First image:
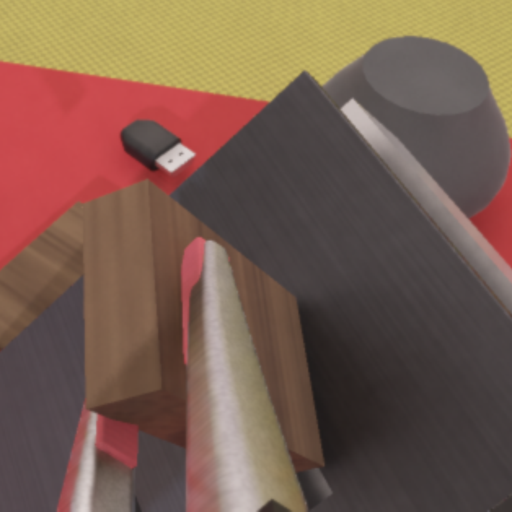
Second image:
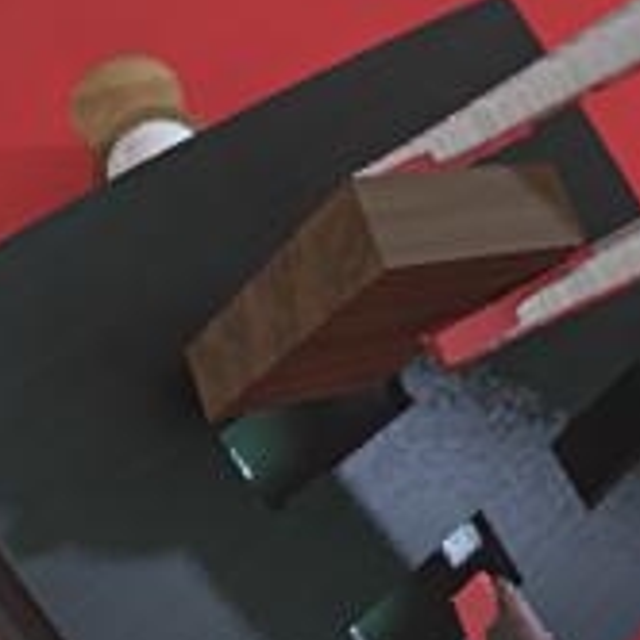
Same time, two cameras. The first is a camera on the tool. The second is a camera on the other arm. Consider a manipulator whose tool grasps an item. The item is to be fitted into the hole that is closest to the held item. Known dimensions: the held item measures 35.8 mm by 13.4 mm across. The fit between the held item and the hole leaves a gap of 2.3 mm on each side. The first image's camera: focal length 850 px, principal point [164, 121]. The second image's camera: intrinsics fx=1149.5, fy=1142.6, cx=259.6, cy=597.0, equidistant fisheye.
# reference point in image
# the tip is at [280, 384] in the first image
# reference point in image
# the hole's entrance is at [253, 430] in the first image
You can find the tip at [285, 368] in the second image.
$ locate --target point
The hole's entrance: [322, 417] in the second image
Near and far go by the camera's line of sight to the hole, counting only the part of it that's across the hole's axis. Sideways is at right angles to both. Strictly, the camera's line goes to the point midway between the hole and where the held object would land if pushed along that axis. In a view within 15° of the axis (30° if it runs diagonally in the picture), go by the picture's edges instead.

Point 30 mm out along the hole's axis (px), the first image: [169, 410]
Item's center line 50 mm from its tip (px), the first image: [157, 310]
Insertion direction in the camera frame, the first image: [0.60, 0.38, 0.70]
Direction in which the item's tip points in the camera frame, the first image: [0.51, 0.47, 0.72]
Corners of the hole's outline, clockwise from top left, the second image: [218, 434], [365, 326], [415, 403], [275, 518]
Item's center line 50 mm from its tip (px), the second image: [430, 247]
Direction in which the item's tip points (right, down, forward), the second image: [-0.40, 0.18, 0.90]
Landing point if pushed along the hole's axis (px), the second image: [277, 372]
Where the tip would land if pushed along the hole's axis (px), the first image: [287, 386]

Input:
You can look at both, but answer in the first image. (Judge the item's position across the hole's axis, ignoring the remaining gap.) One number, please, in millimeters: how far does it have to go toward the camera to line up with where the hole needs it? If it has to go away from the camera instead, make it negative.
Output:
-6.0 mm

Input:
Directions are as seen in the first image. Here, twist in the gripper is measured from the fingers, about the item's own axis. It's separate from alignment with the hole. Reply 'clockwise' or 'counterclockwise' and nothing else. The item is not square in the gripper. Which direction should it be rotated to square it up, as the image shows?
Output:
counterclockwise

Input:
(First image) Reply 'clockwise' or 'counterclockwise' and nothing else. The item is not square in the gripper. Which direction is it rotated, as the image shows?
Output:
clockwise

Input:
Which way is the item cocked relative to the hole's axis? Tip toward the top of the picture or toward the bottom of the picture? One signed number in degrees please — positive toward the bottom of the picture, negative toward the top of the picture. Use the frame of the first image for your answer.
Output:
6

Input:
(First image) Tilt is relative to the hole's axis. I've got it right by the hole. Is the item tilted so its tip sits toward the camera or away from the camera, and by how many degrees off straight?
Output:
Tip away from the camera, 4°

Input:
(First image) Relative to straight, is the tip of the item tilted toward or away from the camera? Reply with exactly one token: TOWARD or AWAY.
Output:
AWAY

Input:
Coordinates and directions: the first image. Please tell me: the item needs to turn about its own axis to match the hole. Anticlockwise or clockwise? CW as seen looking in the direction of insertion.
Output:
Anticlockwise

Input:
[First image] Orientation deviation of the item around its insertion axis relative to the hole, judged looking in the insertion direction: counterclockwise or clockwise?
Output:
clockwise
